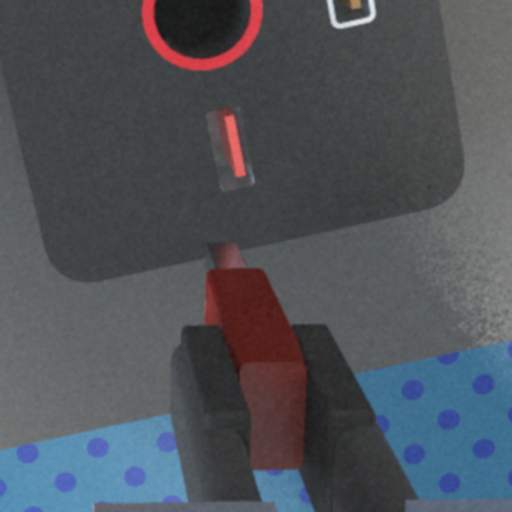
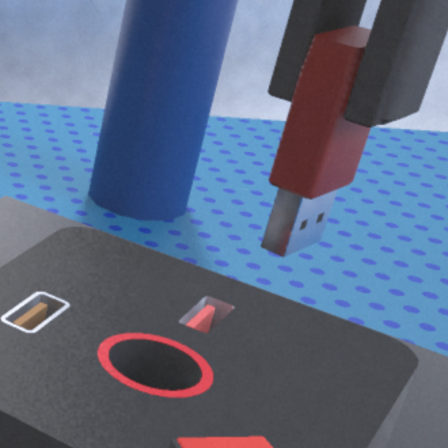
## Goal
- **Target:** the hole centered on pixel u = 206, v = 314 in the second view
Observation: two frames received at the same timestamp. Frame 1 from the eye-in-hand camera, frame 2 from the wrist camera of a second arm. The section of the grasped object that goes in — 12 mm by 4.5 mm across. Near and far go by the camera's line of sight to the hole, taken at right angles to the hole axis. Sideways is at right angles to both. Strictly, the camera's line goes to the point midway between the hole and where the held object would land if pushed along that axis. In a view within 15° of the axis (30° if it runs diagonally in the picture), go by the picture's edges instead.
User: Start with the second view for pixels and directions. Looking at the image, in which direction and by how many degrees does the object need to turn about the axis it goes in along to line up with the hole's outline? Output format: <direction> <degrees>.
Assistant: counterclockwise 12
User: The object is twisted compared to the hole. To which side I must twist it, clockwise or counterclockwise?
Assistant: Counterclockwise
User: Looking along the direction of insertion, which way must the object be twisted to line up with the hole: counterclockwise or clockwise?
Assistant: counterclockwise
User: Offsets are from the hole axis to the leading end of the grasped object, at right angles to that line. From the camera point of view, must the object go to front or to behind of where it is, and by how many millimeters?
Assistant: To front, 13.8 mm
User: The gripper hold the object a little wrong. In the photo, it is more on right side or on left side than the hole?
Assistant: Right side
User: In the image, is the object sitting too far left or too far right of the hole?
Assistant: Right
